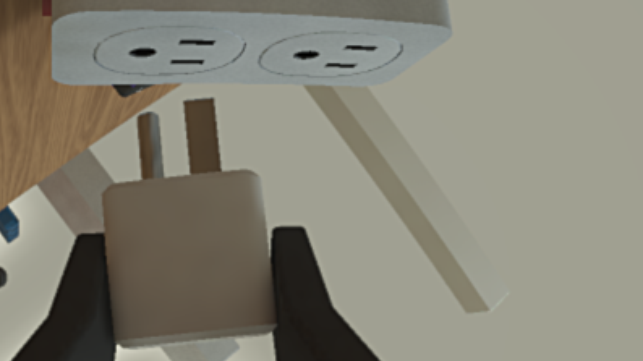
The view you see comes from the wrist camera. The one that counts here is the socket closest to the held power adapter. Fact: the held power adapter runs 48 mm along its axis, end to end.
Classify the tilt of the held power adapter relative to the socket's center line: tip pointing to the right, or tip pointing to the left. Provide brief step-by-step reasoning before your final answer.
Tip at (175, 111)
30 mm back along its center line: (188, 251)
If it were straight, that would be at (183, 252)
The difference has a component of 5.2 px to the right
At about 4.89 px/mm, that's 5.2 / 4.89 = 1.1 mm
Its rear end leans asin(1.1 / 30) = 2° that way, so its tip points to the left
So: Left
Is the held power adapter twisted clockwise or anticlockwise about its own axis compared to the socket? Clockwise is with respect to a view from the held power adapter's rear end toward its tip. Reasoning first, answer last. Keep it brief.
Across its tip, its midline runs from (136, 116) to (213, 107)
Matched to the socket, that would run from (136, 113) to (213, 110)
So it's rolled about 12° anticlockwise
So: Anticlockwise
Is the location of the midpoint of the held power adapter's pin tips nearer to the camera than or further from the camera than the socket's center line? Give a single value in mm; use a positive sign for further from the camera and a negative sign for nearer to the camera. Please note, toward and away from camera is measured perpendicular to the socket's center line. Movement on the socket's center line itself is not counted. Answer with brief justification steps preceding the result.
Tip at (175, 111), socket at (169, 52)
Gap along the axis ≈ 15.1 mm
Pushed straight in, it lands at (171, 45)
Its miss has a component of 7.1 px nearer to the camera
Scale that way ≈ 1.58 px/mm
Offset = 7.1 / 1.58 = 4.5 mm
So: -4.5
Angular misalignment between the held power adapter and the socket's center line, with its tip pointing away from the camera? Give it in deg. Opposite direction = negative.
3
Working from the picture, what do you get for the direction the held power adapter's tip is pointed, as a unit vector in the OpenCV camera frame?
[-0.11, -0.99, 0.08]
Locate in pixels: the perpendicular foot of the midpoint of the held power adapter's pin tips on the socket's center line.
(172, 117)
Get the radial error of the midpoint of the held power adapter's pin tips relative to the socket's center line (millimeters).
4.5 mm
